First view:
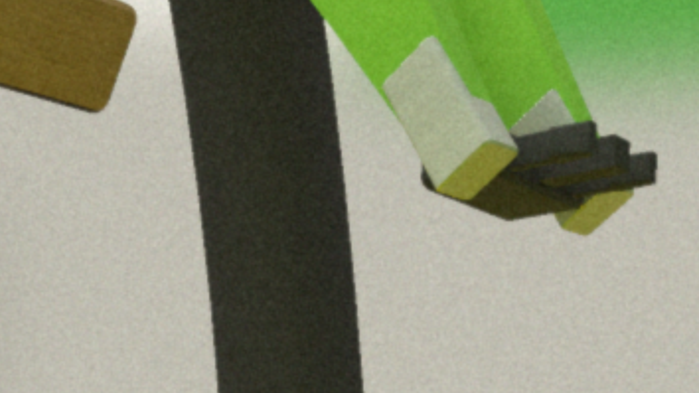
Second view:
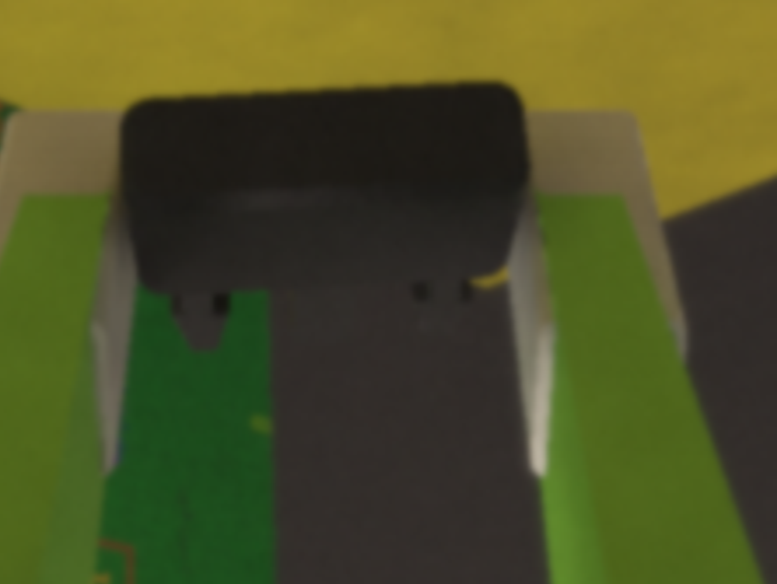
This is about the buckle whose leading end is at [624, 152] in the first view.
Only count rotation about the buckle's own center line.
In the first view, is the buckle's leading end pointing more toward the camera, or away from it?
Toward

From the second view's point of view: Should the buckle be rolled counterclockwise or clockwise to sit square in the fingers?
Clockwise
